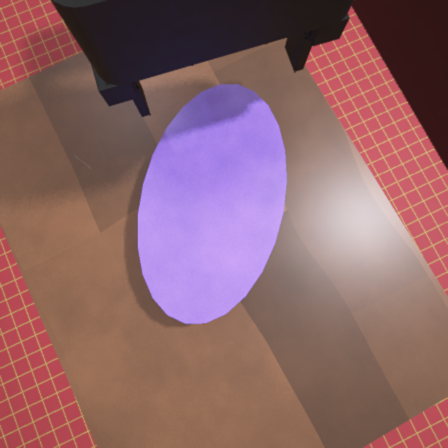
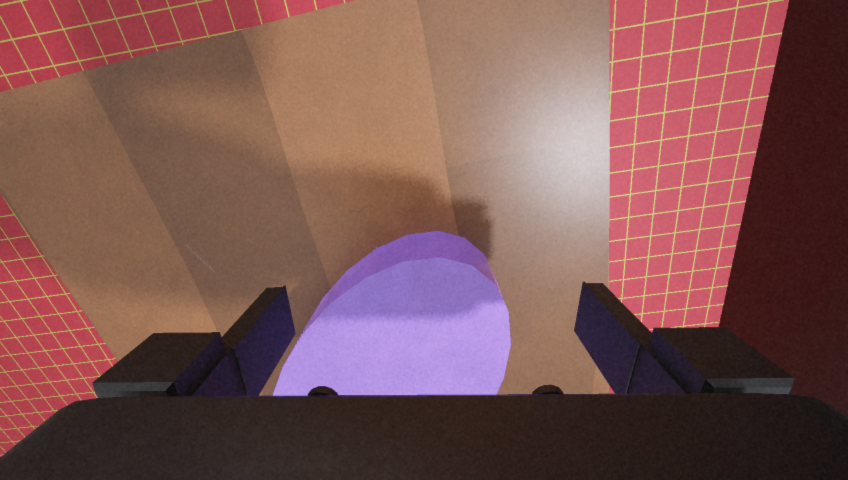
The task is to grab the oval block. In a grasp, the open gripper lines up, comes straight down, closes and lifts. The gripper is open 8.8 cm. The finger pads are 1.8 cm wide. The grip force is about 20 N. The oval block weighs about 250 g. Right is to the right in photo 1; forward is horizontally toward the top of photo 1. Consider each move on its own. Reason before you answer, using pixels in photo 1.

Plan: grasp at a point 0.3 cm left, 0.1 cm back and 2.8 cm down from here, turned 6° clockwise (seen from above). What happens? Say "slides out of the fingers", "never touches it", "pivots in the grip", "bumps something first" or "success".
Open fingertips: (150, 118) and (279, 93)
Their height above the table: 1.8 cm
Way in: clear.
The fingers overlap it by 0.9 cm from their tips.
They meet a corner or a slope.
That's too steep for friction to hold.
Answer: slides out of the fingers

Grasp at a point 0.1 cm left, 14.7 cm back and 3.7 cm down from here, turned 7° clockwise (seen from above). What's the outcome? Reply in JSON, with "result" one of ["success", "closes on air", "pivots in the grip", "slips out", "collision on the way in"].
Open fingertips: (148, 340) and (285, 314)
Their height above the table: 0.8 cm
Way in: clear.
The fingers overlap it by 1.8 cm from their tips.
They meet a corner or a slope.
That's too steep for friction to hold.
Answer: {"result": "slips out"}
